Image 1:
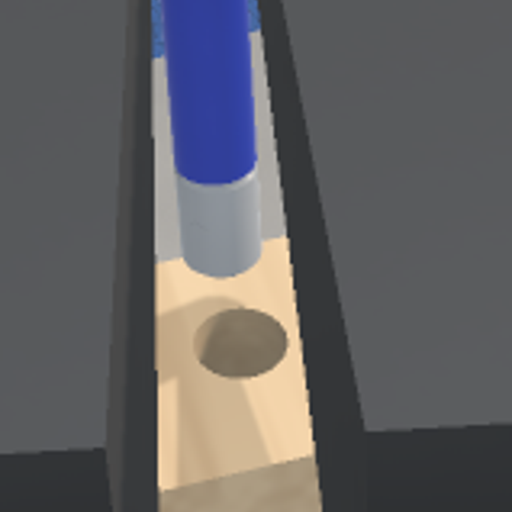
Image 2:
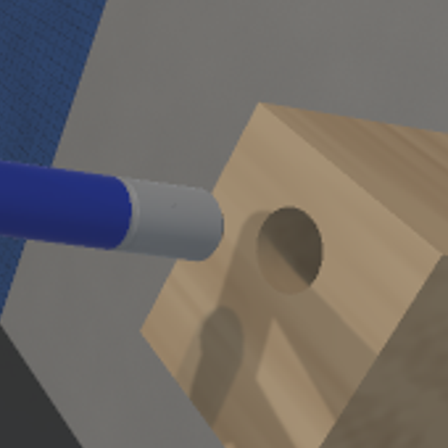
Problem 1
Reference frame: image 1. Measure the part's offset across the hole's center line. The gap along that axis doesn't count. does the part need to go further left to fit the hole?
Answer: no

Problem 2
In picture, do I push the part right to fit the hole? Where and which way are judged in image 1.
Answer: Yes

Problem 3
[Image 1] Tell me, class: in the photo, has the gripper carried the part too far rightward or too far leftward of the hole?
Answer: It has carried it too far leftward.

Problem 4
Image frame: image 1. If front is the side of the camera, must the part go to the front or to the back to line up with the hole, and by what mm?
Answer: To the front, 3.6 mm.

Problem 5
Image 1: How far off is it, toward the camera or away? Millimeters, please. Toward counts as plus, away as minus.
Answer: -3.6 mm

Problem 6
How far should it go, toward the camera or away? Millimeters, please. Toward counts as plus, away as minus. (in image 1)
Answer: +3.6 mm
